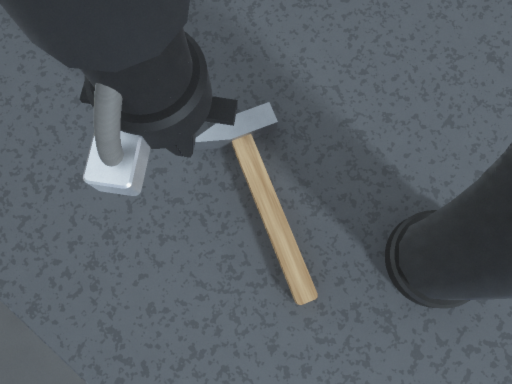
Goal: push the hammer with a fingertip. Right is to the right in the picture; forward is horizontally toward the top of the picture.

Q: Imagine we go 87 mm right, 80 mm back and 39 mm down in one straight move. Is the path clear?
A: No
